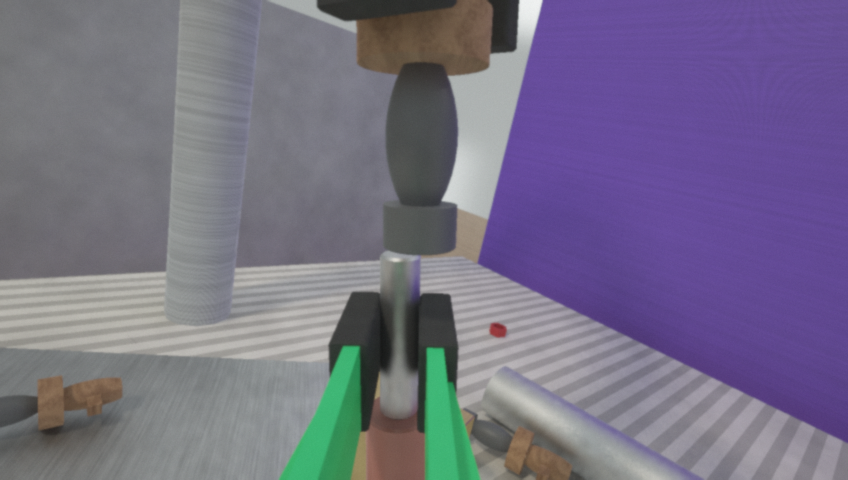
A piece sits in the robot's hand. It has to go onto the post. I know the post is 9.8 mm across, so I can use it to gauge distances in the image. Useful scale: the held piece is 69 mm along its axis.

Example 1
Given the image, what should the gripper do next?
Move the piece 4.1 mm to the left and 14.3 mm further from the camera. Then guide it straight on.
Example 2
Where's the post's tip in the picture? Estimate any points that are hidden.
(400, 253)
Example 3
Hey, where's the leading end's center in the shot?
(419, 246)
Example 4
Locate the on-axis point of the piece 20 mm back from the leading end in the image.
(421, 146)
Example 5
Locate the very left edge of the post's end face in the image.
(382, 253)
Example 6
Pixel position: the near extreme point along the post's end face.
(400, 258)
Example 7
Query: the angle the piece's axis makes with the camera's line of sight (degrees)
77°
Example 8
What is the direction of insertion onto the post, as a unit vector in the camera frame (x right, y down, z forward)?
[-0.02, 0.98, 0.22]
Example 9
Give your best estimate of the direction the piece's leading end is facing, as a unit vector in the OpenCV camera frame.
[-0.02, 0.98, 0.22]
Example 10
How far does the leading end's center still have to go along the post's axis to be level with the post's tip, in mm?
5.2 mm
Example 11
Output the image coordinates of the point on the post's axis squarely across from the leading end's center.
(400, 232)
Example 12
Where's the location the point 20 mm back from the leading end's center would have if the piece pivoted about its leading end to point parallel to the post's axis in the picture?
(421, 146)
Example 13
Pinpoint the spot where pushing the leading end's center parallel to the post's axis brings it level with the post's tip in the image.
(419, 271)
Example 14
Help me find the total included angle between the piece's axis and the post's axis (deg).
0°
